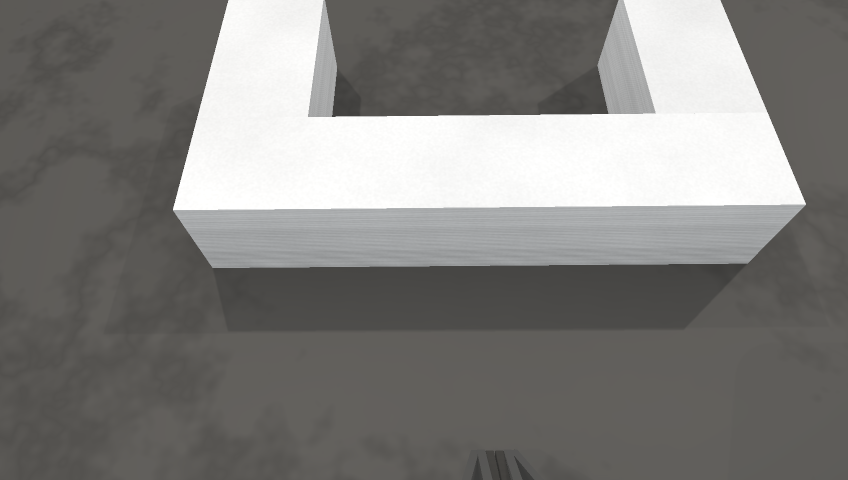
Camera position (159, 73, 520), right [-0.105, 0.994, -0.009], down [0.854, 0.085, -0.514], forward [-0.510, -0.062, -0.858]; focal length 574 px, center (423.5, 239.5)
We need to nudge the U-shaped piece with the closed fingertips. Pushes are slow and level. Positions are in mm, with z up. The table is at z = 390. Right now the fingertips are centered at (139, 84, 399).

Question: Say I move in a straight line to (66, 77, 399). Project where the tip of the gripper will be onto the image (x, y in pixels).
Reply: (480, 174)

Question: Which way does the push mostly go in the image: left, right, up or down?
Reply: up

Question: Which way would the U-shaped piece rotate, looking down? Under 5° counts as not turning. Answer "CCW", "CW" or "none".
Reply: none
